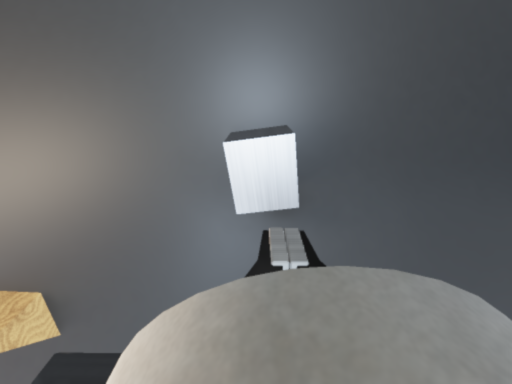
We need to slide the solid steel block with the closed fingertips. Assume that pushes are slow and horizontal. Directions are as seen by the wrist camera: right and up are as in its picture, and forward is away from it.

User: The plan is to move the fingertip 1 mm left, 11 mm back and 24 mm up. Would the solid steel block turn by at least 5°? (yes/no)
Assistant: yes
